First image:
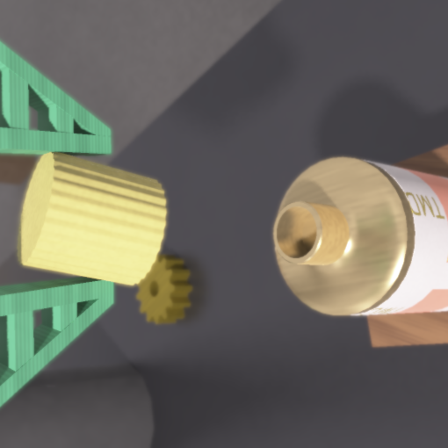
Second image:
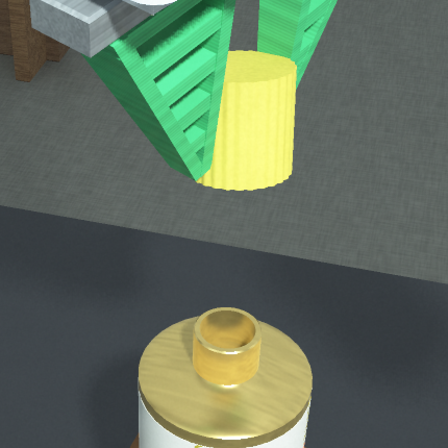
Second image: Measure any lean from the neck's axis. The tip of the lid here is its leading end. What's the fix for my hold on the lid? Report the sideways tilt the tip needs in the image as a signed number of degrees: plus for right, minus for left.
-2°
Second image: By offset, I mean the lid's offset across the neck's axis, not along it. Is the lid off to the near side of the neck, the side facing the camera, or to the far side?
near
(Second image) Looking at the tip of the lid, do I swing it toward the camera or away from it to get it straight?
Away
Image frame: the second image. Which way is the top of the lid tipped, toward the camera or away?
away
